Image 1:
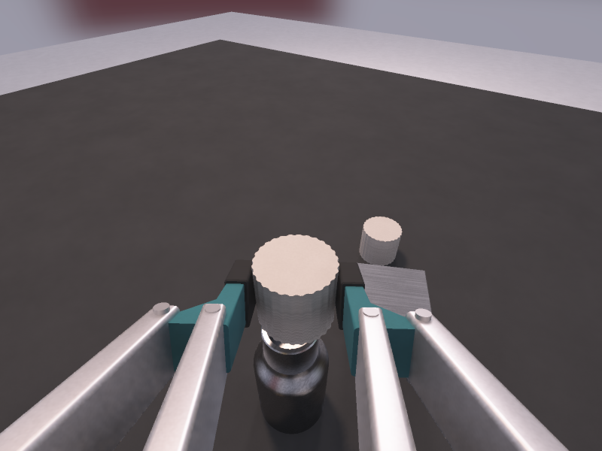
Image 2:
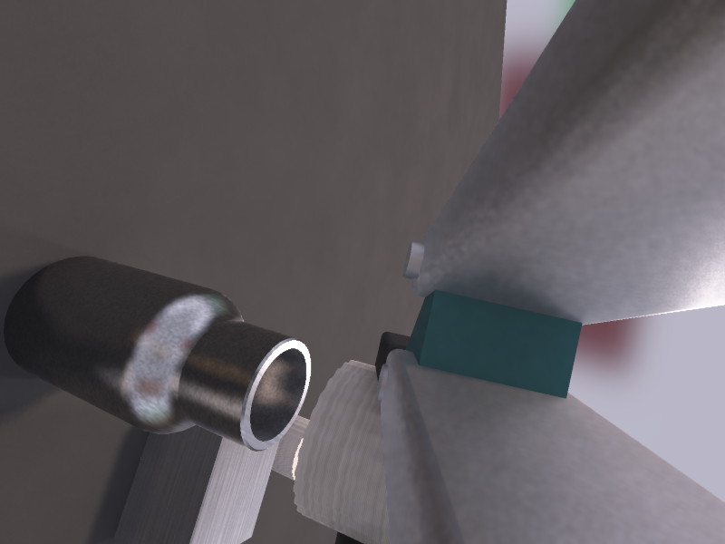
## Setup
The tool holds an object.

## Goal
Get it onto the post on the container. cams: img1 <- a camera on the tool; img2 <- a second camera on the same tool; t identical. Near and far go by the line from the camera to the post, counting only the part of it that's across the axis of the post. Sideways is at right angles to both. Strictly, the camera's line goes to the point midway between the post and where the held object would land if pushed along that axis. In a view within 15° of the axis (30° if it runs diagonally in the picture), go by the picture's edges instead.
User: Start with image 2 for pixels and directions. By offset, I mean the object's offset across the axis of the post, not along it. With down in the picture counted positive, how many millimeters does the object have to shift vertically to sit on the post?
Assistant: -3.9 mm
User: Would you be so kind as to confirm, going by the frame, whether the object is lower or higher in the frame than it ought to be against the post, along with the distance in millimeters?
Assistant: Lower, 3.9 mm
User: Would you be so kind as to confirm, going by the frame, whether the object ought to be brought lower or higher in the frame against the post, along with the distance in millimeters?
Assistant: Higher, 3.9 mm
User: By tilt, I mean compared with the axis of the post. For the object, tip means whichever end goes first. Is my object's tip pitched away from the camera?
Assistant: No.
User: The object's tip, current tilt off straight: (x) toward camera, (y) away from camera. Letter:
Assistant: x
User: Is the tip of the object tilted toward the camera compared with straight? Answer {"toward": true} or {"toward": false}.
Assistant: {"toward": true}
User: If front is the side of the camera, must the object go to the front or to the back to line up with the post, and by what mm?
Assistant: To the back, 2.2 mm.
